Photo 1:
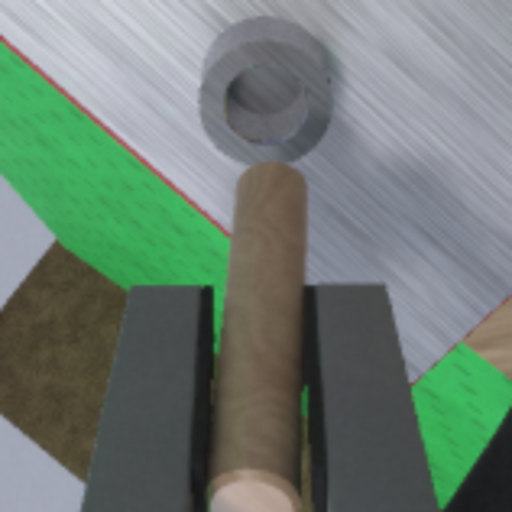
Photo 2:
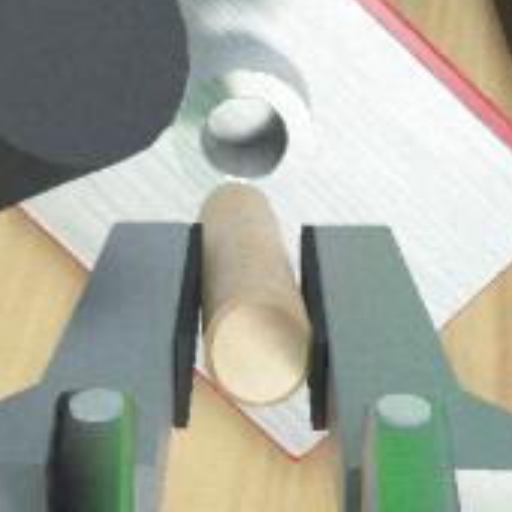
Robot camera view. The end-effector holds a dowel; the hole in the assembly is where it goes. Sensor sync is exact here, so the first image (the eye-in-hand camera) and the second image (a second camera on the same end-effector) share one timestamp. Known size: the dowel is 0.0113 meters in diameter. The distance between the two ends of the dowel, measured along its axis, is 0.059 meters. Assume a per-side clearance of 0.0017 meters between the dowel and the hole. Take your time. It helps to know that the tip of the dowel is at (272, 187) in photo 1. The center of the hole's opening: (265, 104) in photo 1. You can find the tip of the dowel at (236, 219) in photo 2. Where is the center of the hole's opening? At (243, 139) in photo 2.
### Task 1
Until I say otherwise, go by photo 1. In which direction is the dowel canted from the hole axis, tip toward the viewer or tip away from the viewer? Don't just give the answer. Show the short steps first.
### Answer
If it were straight, the dowel would be seen about 24° from end-on
It's seen about 38° from end-on
Its tail end leans 38 - 24 = 14° away from the viewer, so its tip points toward the viewer
Answer: toward

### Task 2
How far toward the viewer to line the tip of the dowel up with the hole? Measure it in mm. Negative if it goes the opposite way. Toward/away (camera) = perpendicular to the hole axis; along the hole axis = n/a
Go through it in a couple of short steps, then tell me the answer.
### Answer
Photo 1: tip at (272, 187), hole at (265, 104)
Photo 2: tip at (236, 219), hole at (243, 139)
Let g be the gap along the axis, d the offset away from photo 1's camera, and s the offset to the right in photo 1
s ≈ 0.8 mm
In photo 1 it looks 12.8 mm out along the axis: 0.35 g + 0.94 d = 12.8
In photo 2 it looks 11.4 mm out along the axis: 0.39 g - 0.92 d + 0.03 s = 11.4
Solving: g = 32.6 mm, d = 1.5 mm
Answer: 1.5

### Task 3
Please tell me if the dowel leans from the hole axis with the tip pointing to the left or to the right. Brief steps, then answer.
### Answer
Tip at (272, 187)
50 mm back along its center line: (255, 448)
If it were straight, that would be at (277, 366)
The difference has a component of 24.7 px to the left
At about 8.41 px/mm, that's 24.7 / 8.41 = 2.9 mm
Its tail end leans asin(2.9 / 50) = 3° that way, so its tip points to the right
Answer: right
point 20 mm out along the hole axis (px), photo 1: (266, 147)
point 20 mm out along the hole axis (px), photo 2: (242, 190)
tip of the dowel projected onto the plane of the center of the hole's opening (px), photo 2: (239, 131)
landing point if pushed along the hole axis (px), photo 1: (270, 111)
